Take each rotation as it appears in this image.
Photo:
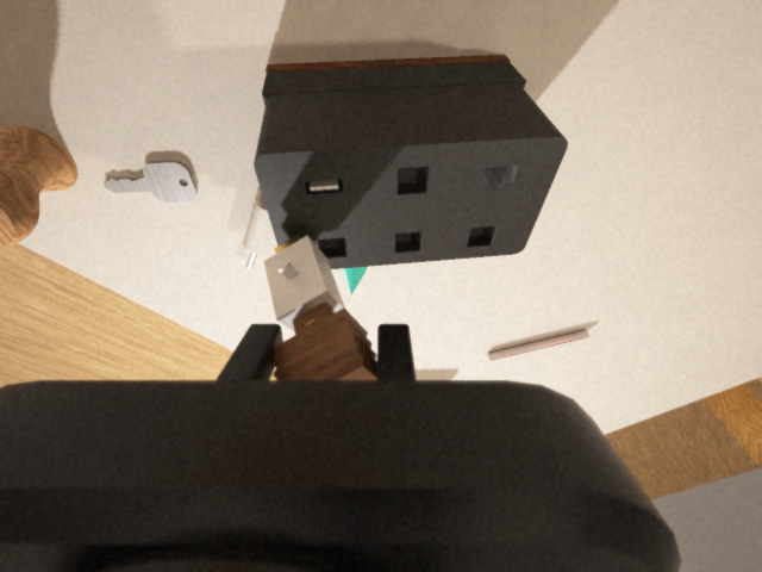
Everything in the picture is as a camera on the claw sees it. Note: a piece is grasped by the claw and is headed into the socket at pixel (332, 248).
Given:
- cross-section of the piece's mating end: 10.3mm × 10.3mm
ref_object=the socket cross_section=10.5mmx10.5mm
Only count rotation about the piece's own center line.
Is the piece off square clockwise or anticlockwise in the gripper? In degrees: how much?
22° anticlockwise
